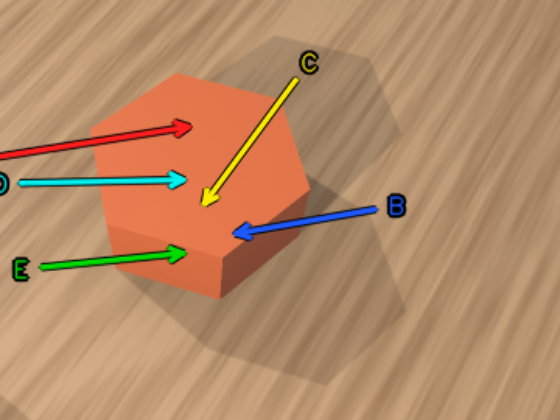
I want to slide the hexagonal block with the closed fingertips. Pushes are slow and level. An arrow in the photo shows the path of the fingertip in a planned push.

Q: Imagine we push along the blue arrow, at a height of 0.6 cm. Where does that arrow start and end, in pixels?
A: From [375, 209] to [236, 233]

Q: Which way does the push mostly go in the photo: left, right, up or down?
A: left

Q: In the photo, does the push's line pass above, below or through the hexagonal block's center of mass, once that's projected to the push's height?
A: Below it

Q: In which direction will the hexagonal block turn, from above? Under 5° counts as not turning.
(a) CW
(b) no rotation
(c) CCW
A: a
